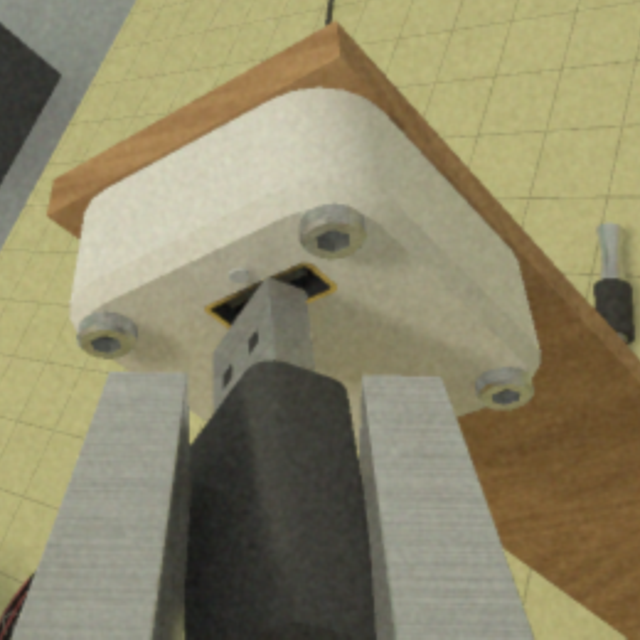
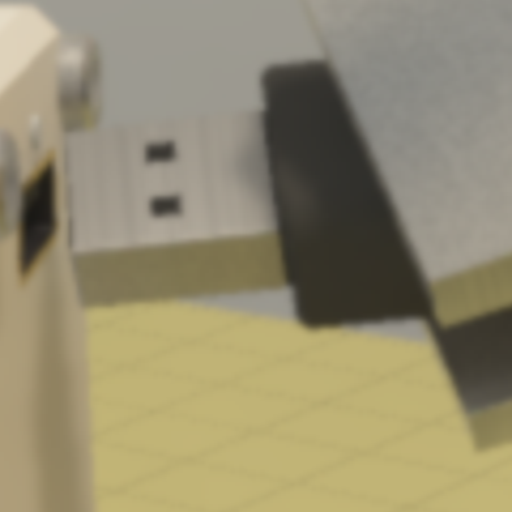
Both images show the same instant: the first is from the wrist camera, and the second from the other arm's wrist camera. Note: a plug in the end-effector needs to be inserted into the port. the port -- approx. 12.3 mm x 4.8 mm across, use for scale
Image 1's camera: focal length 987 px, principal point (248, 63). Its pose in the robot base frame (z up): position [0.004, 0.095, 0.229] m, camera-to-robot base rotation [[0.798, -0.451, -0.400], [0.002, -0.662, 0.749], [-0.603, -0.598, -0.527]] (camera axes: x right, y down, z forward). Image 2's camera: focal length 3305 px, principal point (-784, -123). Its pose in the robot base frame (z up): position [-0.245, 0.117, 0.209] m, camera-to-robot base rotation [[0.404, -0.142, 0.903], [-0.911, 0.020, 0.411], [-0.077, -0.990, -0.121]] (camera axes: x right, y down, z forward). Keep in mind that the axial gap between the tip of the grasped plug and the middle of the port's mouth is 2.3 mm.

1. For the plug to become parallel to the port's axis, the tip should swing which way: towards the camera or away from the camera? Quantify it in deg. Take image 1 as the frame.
10° towards

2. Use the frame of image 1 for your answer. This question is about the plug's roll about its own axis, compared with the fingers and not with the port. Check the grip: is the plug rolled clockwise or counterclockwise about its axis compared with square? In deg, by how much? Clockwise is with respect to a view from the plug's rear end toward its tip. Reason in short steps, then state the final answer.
Across its tip, its midline runs from (238, 314) to (277, 328)
Square in the fingers, that would run from (235, 322) to (280, 320)
So it's rolled about 28° clockwise
Answer: 28° clockwise

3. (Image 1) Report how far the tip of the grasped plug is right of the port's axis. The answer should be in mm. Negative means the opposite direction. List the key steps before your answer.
Tip at (257, 321), port at (270, 298)
Gap along the axis ≈ 2.3 mm
Pushed straight in, it lands at (257, 302)
Its miss has a component of 12.5 px left
Scale that way ≈ 9.77 px/mm
Offset = 12.5 / 9.77 = 1.3 mm
Answer: -1.3

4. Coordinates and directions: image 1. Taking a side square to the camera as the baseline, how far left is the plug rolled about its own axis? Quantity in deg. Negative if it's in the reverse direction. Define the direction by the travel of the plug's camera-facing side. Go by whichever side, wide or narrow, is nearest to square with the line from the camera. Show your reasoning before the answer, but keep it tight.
Across its tip, its midline runs from (238, 314) to (277, 328)
Square to the camera, that would run from (235, 323) to (280, 320)
So it's rolled about 31° right
Answer: -31

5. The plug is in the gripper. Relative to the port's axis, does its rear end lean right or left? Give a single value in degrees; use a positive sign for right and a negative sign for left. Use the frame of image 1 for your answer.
3

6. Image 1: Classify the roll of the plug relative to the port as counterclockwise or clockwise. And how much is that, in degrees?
25° counterclockwise

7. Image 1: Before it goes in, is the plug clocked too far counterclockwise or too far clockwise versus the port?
counterclockwise

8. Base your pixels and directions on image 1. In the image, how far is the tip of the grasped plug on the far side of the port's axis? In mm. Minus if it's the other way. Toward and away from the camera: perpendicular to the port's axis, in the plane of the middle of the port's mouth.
0.7

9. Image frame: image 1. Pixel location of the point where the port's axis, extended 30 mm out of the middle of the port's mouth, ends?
(275, 616)

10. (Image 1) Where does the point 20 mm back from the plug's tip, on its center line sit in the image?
(270, 500)

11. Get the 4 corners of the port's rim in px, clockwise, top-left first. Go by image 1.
(208, 308), (306, 264), (333, 288), (236, 330)

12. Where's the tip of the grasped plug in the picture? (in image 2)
(71, 219)

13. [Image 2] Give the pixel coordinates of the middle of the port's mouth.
(37, 216)

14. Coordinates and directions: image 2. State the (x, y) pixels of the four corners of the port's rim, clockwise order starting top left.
(53, 155), (56, 230), (20, 280), (16, 200)

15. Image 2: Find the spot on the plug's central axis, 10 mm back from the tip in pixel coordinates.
(242, 200)

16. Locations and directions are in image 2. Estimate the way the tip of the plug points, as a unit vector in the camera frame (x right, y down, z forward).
[-0.95, 0.14, 0.29]

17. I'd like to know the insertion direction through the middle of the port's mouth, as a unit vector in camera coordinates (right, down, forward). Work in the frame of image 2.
[-0.91, 0.02, 0.41]

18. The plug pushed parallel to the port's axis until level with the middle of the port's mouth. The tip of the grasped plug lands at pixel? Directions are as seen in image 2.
(32, 218)

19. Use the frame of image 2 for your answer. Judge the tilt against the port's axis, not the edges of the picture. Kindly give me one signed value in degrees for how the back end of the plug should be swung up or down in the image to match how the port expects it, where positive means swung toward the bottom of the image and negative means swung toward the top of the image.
+8°

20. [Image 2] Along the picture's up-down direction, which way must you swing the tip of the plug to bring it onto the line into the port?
Upward

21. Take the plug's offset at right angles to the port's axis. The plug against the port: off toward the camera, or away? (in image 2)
toward the camera

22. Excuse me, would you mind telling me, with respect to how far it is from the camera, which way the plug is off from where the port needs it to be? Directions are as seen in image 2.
Too near the camera
